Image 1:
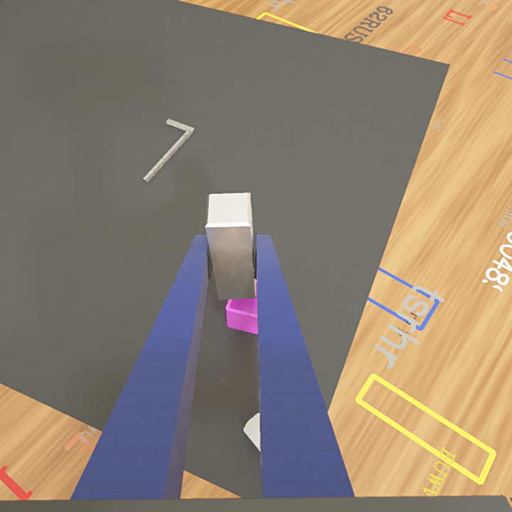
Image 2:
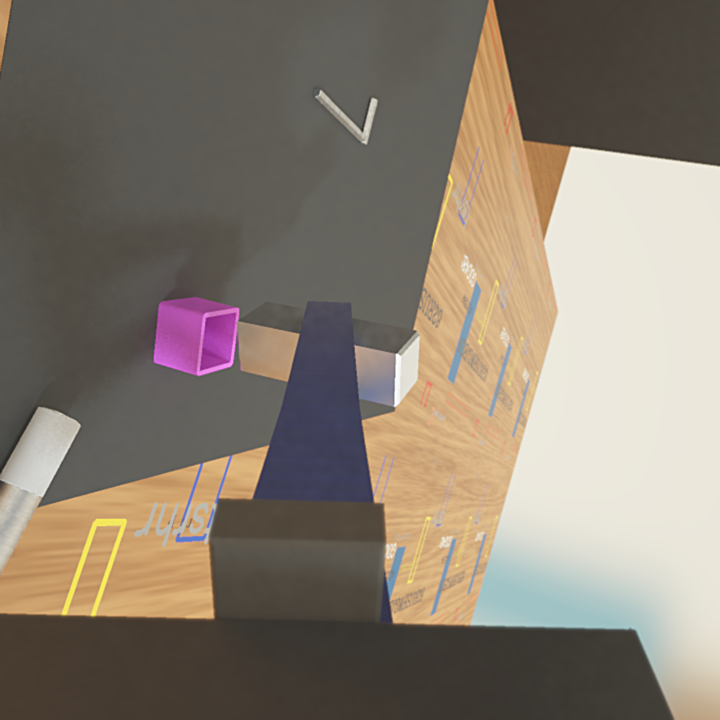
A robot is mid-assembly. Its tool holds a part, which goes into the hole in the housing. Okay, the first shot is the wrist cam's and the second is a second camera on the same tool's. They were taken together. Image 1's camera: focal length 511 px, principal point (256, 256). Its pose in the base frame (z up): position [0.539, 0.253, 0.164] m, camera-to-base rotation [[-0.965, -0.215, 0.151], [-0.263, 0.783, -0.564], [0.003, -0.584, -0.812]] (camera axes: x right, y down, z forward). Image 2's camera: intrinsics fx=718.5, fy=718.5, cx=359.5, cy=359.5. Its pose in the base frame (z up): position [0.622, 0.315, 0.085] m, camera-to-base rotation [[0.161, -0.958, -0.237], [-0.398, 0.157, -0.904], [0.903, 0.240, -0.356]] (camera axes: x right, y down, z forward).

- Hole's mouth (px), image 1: (251, 297)
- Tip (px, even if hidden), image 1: (237, 284)
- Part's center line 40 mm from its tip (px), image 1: (229, 221)
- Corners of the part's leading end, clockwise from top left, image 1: (222, 272), (253, 271), (253, 298), (221, 299)
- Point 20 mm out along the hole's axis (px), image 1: (251, 271)
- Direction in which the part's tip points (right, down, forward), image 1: [0.04, 0.60, 0.80]
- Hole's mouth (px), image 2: (218, 340)
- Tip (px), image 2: (251, 334)
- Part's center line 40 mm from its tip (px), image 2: (383, 363)
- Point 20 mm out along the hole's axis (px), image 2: (277, 357)
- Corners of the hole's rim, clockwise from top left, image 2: (205, 317), (236, 312), (230, 362), (199, 371)
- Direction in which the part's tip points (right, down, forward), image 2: [-0.91, -0.20, 0.36]
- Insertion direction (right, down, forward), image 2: [-0.90, -0.24, 0.36]
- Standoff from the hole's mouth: 12 mm
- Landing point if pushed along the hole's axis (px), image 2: (214, 325)
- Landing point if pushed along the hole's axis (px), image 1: (238, 300)

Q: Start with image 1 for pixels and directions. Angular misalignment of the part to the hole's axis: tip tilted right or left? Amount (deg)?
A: Right, 2.3°

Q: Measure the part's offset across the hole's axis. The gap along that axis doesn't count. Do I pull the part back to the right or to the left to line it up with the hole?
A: right

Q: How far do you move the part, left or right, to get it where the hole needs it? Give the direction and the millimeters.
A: 6 mm right

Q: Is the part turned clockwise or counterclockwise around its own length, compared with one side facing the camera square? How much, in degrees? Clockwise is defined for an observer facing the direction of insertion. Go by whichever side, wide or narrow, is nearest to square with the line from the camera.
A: Clockwise, 6.4°

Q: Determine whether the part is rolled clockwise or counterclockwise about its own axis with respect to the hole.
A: Counterclockwise

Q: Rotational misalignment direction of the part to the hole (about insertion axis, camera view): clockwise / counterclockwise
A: counterclockwise

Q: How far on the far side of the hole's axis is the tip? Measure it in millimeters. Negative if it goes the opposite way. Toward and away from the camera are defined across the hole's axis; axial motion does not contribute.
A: -1

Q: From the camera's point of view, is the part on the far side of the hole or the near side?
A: The near side

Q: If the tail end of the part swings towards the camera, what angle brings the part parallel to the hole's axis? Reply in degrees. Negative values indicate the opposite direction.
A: 1.3

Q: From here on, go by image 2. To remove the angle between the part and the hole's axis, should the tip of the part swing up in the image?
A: Yes

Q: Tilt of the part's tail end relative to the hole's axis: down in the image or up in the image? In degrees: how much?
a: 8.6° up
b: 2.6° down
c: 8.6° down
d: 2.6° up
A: d
